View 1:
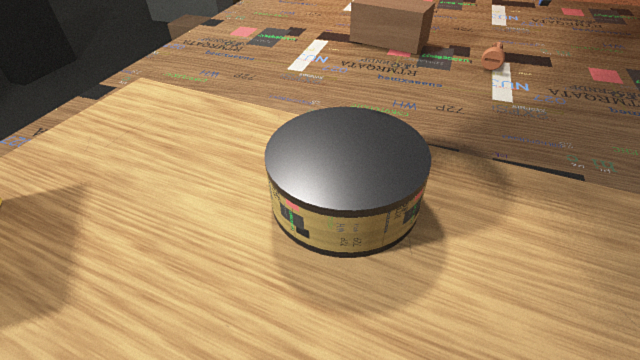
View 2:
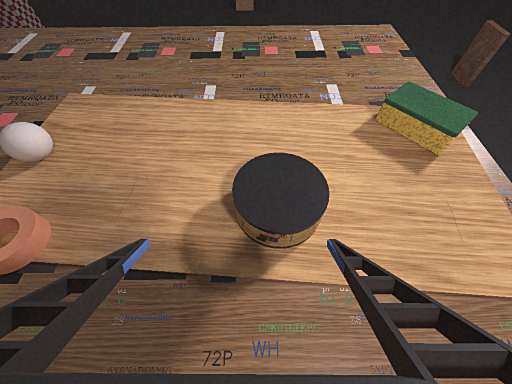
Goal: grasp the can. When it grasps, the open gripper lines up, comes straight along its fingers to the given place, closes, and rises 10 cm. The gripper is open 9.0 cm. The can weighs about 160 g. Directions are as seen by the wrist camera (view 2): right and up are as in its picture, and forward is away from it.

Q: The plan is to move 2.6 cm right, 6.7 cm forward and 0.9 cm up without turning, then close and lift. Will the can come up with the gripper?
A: No

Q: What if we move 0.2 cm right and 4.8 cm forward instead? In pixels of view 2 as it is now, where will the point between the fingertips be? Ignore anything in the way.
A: (245, 228)

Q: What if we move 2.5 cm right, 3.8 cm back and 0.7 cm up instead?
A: (303, 245)
